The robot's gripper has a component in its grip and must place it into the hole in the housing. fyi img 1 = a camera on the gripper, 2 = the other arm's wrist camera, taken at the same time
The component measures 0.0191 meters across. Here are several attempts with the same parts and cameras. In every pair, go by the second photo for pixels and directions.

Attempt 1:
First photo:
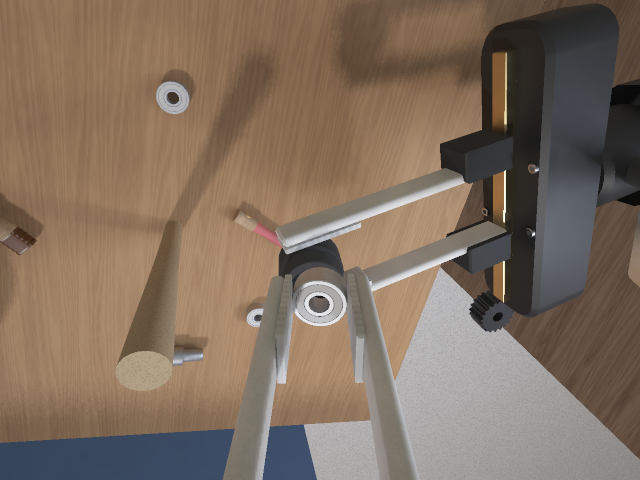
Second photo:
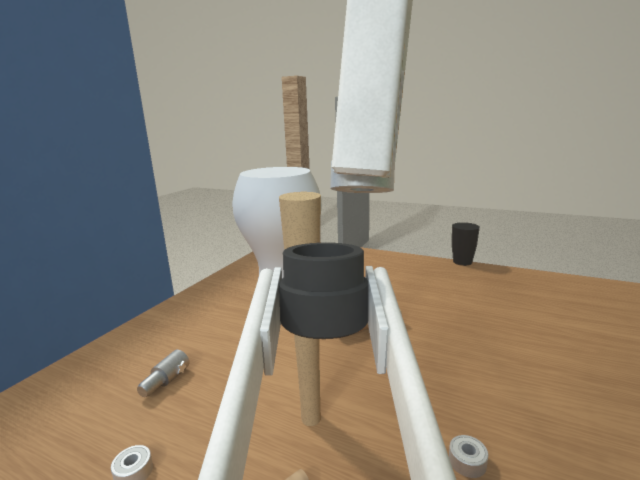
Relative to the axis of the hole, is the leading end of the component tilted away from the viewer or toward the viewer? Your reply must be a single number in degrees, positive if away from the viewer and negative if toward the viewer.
-10

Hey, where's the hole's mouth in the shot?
[323, 250]

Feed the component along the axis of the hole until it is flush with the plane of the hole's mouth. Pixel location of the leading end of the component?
[361, 251]

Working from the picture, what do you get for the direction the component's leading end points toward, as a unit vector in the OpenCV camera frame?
[-0.04, 1.00, 0.01]

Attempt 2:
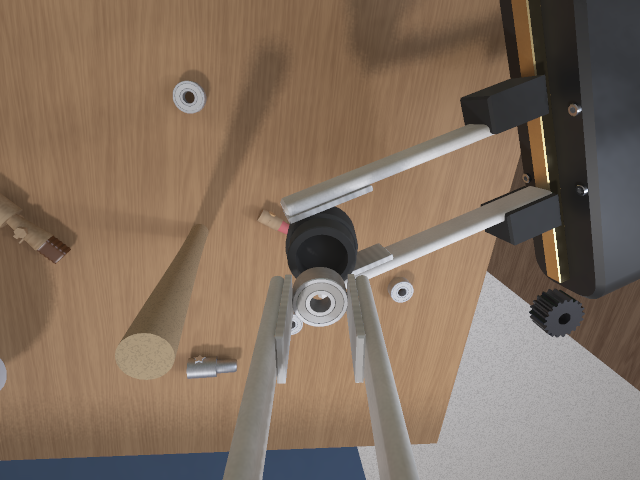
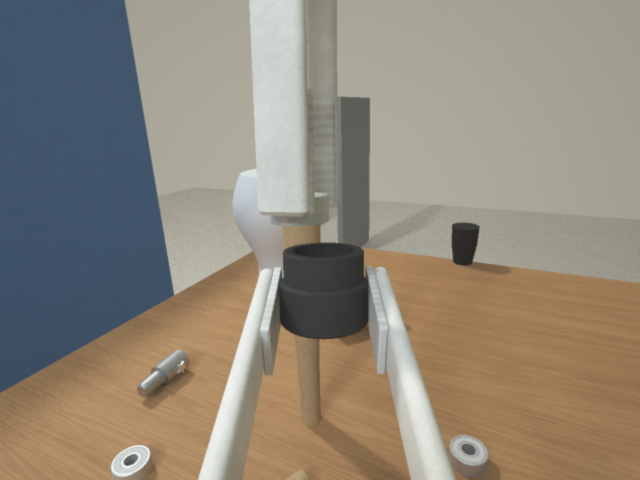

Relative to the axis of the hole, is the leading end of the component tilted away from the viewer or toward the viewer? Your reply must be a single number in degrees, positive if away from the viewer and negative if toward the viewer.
+3

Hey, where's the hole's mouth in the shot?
[323, 250]

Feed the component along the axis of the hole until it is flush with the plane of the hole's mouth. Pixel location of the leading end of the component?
[300, 248]

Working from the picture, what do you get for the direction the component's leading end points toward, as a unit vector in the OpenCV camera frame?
[0.03, 0.98, 0.22]

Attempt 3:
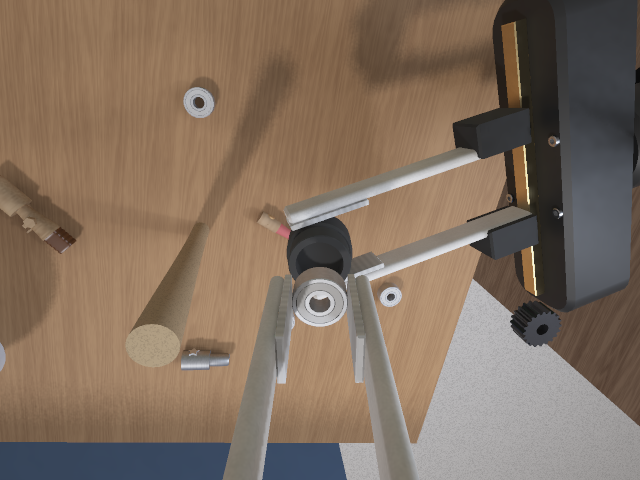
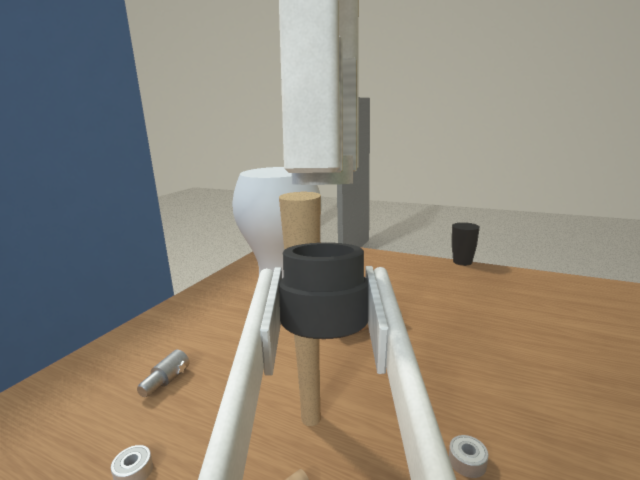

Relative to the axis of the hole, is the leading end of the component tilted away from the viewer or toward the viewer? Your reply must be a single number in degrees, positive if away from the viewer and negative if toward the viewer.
0

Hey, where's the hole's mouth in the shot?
[323, 250]

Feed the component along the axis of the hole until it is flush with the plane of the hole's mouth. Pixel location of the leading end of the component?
[323, 250]

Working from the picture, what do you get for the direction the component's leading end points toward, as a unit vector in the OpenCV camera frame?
[0.01, 0.98, 0.17]

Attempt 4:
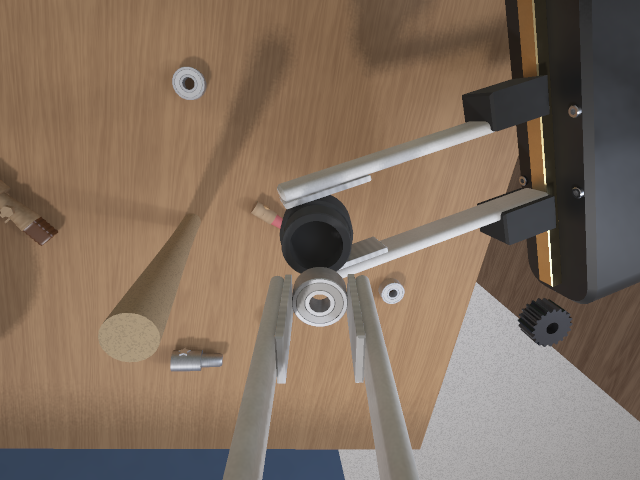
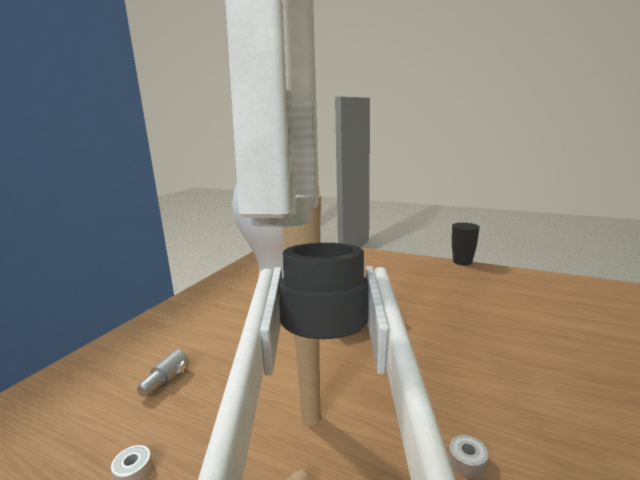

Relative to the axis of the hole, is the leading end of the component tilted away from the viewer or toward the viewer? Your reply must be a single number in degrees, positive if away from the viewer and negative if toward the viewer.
0

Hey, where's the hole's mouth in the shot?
[323, 250]

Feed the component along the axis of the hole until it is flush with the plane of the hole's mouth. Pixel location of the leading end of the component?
[282, 248]

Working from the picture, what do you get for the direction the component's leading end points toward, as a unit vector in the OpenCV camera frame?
[0.03, 0.99, 0.17]
